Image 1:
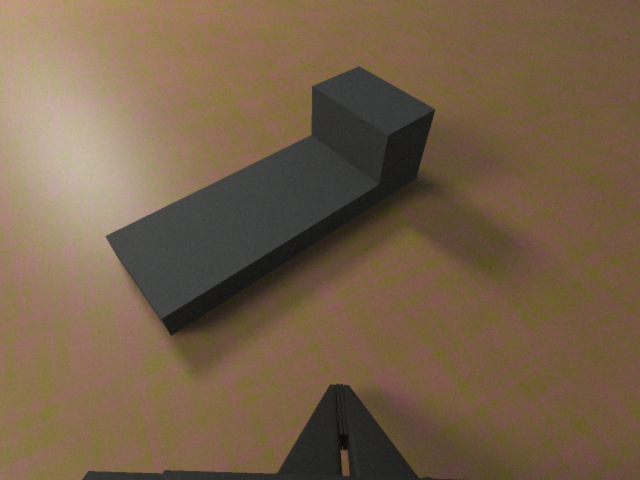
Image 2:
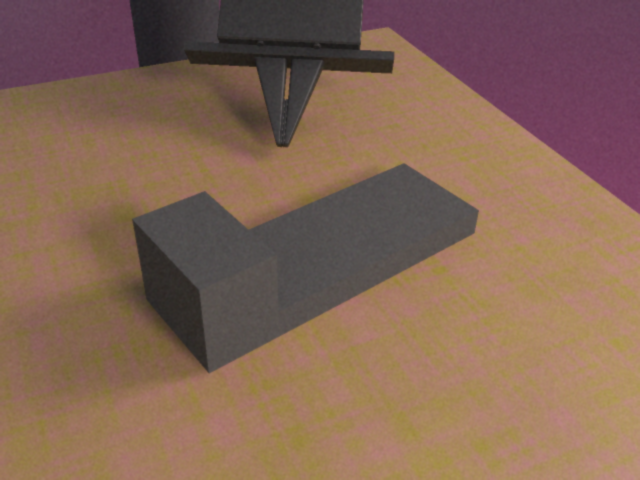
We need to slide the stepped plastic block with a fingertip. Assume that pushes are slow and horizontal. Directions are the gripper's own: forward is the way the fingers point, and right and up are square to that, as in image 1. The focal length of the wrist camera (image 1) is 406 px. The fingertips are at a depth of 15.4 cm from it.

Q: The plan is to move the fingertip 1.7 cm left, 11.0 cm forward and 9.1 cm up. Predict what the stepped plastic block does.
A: It slides along with almost no turn.
